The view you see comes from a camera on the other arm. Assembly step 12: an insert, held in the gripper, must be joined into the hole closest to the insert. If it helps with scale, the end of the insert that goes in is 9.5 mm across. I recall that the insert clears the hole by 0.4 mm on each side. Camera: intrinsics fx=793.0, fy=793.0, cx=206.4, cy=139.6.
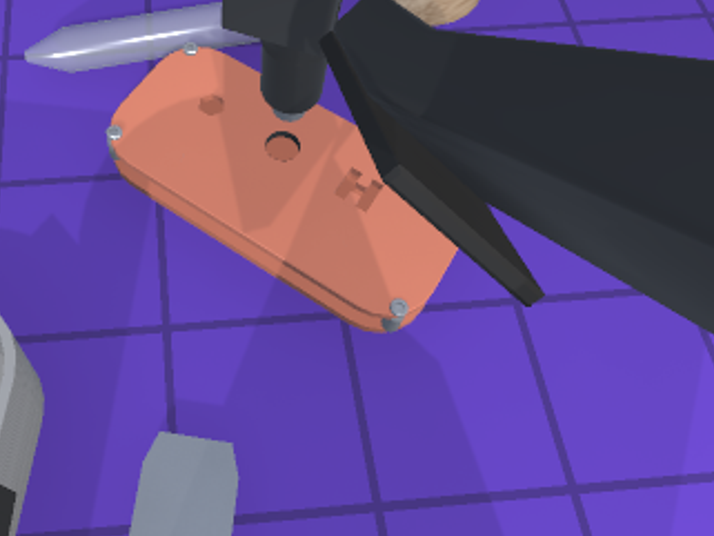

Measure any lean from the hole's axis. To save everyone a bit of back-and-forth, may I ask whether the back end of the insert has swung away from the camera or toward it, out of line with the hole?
Toward

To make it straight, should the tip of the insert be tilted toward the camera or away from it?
The tip should be tilted 8° toward the camera.

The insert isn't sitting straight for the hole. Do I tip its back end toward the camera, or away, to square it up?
Away

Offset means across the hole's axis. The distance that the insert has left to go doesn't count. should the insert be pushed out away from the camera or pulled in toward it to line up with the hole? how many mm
pushed out away from the camera, 2.5 mm

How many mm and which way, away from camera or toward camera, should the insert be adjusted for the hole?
2.5 mm away from the camera.
